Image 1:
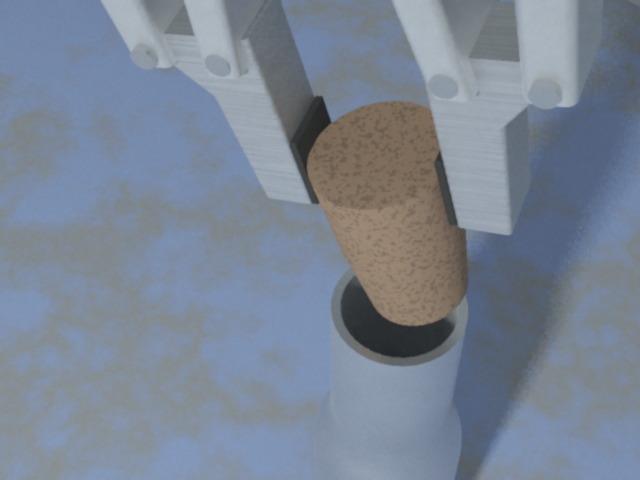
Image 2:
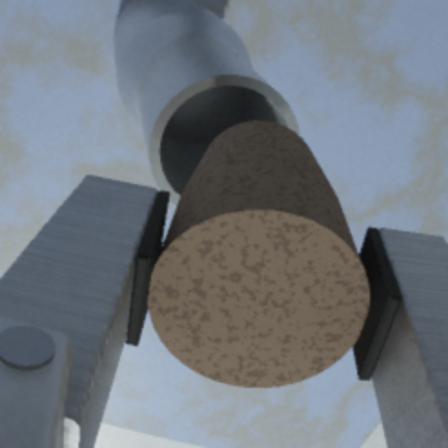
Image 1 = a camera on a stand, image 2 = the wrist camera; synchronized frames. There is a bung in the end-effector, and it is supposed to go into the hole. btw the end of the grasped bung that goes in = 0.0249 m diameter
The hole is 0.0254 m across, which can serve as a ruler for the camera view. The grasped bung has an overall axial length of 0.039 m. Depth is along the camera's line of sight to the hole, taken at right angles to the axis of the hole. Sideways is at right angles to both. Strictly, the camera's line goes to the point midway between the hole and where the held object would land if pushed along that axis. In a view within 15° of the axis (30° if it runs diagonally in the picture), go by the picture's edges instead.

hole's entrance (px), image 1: (399,307)
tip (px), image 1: (418,284)
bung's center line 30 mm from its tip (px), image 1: (389,187)
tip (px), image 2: (259,175)
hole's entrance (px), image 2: (226,150)
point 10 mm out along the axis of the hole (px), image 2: (237,169)
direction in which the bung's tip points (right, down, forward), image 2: [0.01, -0.29, 0.96]
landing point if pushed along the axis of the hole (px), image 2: (244,153)
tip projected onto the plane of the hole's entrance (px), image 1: (415,314)
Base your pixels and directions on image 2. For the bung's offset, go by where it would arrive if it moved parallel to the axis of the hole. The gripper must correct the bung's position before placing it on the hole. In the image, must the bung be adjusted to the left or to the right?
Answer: To the left
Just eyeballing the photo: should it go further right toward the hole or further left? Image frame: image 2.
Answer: It should go further left.
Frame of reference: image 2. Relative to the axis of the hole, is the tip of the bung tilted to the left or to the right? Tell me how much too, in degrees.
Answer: right, 13°
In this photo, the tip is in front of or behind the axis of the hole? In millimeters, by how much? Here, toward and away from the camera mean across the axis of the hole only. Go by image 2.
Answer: behind, 2.7 mm
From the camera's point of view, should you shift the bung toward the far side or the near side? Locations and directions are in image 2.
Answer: The near side
